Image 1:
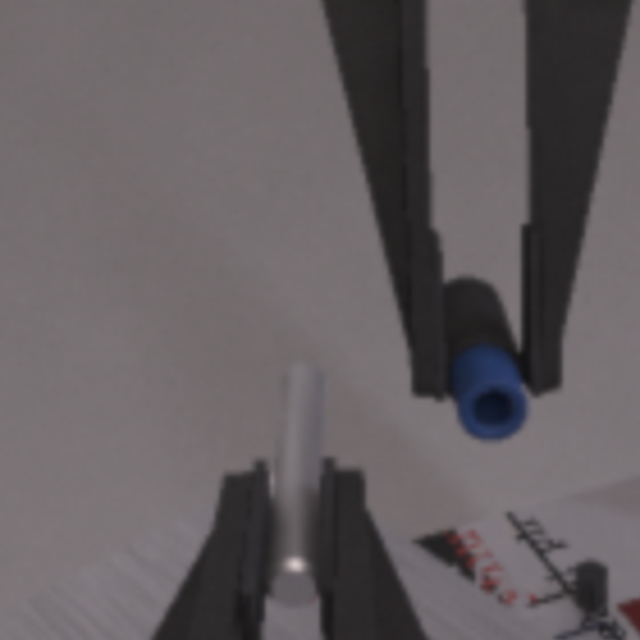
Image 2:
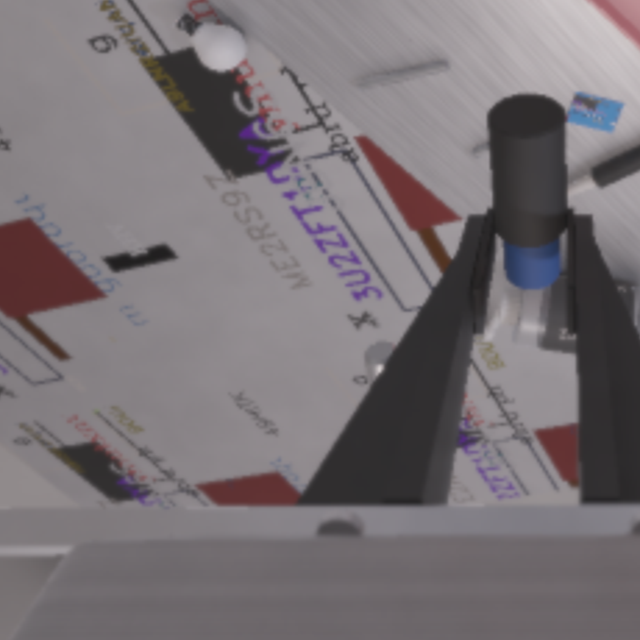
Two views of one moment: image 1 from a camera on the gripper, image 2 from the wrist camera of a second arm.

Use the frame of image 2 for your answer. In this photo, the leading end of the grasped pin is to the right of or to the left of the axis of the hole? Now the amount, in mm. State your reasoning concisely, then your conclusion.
Tip at (380, 350), hole at (532, 270)
Gap along the axis ≈ 9.9 mm
Pushed straight in, it lands at (373, 317)
Its miss has a component of 162.6 px to the left
Scale that way ≈ 4.87 px/mm
Offset = 162.6 / 4.87 = 33.4 mm
Answer: left, 33.4 mm
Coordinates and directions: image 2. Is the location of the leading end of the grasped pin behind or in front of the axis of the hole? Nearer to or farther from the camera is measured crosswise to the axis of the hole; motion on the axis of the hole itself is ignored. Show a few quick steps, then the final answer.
Image 2: tip at (380, 350), hole at (532, 270)
Image 1: tip at (304, 380), hole at (493, 412)
Let g be the gap along the axis, d the offset away from image 2's camera, and s the offset to the right in image 2
s ≈ -33.4 mm
In image 2 it looks 14.6 mm out along the axis: 0.71 g - 0.7 d - 0.1 s = 14.6
In image 1 it looks -12.5 mm out along the axis: 0.51 g + 0.77 d + 0.38 s = -12.5
Solving: g = 9.7 mm, d = -6.2 mm
Answer: in front
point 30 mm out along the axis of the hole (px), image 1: (521, 512)
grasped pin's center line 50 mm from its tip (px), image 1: (294, 559)
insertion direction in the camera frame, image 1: [-0.04, -0.39, 0.92]
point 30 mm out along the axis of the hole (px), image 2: (535, 362)
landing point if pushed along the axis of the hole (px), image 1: (303, 352)
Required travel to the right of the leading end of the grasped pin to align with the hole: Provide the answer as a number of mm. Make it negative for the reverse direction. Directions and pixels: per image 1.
+29.7
